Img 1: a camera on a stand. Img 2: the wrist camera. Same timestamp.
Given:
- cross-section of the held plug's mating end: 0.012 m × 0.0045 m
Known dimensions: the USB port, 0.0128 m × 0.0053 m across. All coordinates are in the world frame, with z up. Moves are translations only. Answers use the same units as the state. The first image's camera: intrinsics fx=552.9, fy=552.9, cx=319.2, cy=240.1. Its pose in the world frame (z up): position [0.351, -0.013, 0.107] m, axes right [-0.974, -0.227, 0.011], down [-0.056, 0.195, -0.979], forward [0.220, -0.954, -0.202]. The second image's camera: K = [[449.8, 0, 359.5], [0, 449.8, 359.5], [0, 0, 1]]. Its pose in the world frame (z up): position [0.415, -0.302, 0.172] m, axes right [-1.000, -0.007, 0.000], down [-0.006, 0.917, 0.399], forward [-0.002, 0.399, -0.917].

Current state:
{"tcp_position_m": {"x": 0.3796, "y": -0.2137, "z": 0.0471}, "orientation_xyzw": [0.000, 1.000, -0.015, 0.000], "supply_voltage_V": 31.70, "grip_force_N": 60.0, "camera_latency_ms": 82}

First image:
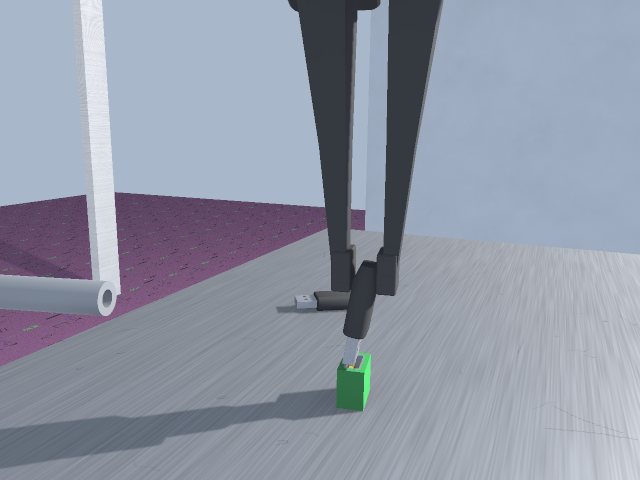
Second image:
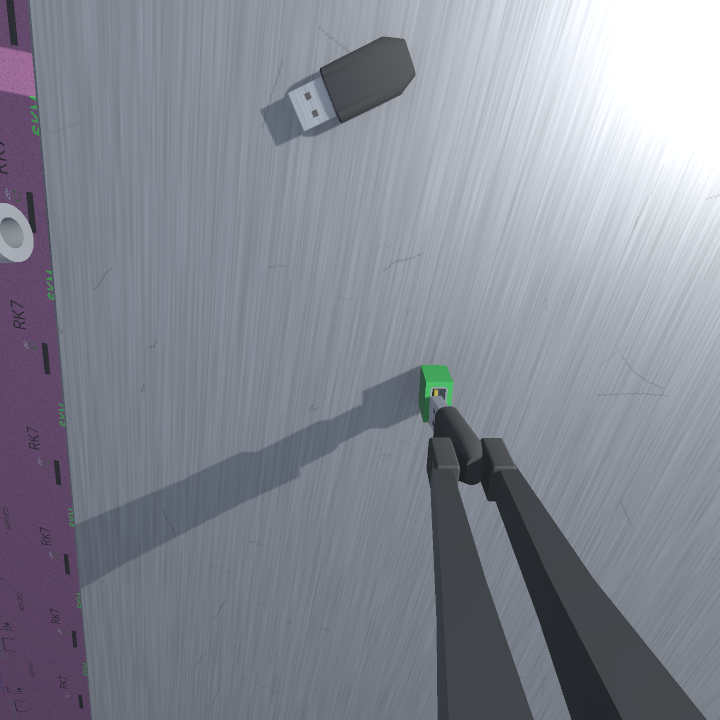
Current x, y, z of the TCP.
{"x": 0.3796, "y": -0.2137, "z": 0.0471}
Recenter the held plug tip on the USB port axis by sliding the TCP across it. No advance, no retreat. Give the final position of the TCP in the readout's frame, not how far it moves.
{"x": 0.3782, "y": -0.2157, "z": 0.0471}
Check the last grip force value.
60.0 N
